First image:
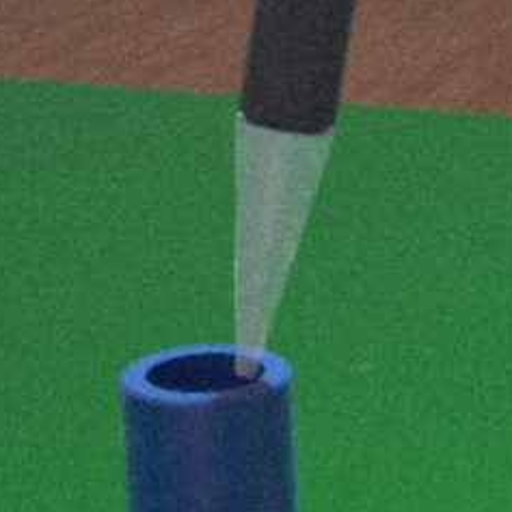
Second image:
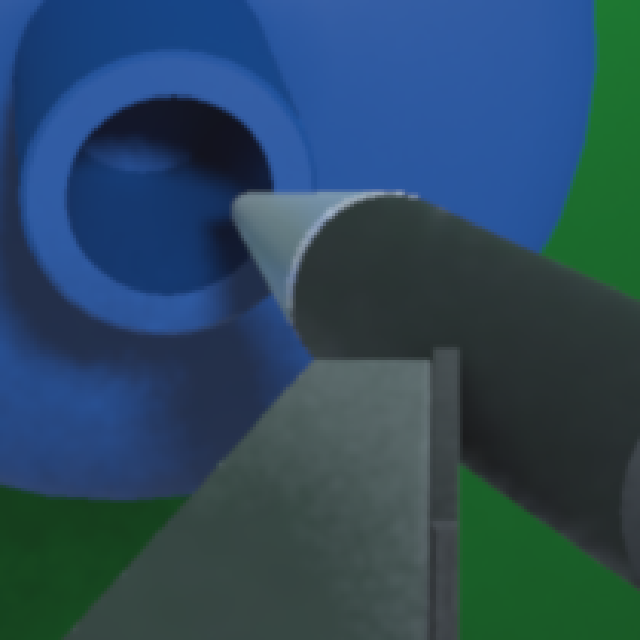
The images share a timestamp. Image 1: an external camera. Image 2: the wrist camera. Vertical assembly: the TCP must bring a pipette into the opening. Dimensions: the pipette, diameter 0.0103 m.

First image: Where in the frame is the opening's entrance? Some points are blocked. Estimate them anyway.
(205, 372)
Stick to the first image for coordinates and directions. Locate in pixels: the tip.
(245, 374)
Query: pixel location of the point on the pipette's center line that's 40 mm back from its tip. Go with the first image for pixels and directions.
(304, 5)
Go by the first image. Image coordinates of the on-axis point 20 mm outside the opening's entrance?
(195, 192)
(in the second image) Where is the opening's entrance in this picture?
(170, 195)
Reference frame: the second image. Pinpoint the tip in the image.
(247, 210)
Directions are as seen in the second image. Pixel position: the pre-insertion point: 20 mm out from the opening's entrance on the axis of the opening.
(194, 300)
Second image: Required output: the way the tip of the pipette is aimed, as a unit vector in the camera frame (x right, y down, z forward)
[-0.33, -0.08, 0.94]
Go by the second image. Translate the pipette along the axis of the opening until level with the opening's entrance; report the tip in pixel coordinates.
(247, 209)
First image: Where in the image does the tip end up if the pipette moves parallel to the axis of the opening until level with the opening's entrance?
(245, 377)
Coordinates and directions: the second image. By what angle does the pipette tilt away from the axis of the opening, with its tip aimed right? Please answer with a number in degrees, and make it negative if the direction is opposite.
-11
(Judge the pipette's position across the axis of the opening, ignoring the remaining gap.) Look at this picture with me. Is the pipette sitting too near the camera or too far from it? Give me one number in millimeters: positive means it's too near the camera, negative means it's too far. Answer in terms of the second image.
-2.1 mm
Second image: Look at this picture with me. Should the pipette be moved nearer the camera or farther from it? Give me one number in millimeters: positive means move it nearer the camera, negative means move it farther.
+2.1 mm
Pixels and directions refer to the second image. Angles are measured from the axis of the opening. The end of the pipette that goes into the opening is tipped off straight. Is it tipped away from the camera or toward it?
away
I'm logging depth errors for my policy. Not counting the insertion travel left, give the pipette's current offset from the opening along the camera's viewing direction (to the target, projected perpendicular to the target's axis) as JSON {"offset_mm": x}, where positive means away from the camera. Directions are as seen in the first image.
{"offset_mm": -2.4}
